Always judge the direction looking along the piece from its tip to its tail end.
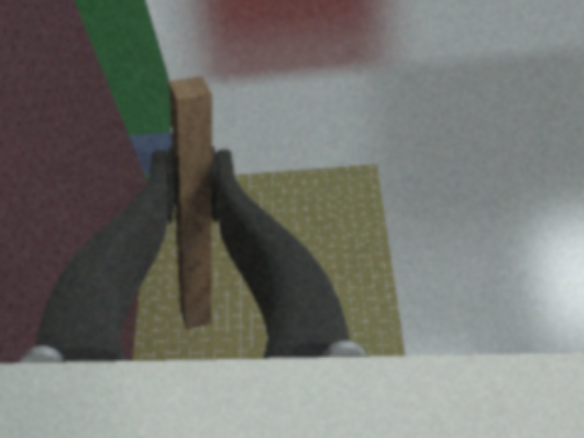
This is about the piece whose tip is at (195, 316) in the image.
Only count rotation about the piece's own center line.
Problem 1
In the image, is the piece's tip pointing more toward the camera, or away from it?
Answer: Away

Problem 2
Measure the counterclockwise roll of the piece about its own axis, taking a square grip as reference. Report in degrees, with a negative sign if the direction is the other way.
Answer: -15
